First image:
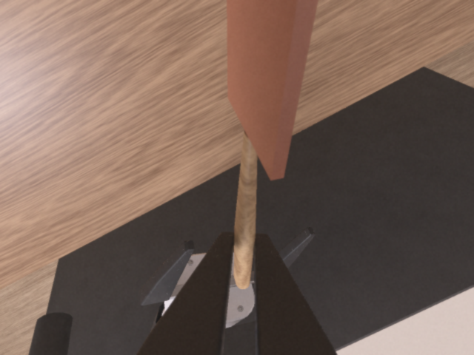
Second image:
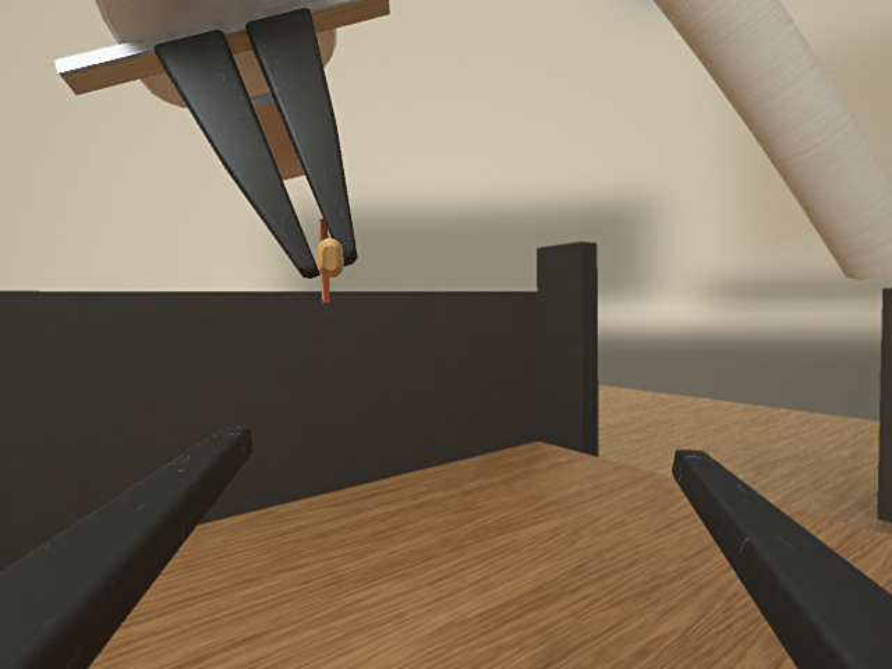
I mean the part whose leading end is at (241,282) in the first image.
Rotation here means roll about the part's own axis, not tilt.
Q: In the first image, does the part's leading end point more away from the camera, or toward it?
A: away
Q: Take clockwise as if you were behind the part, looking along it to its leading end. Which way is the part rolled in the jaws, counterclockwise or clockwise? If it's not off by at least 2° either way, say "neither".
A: counterclockwise
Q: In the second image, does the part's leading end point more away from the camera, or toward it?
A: toward
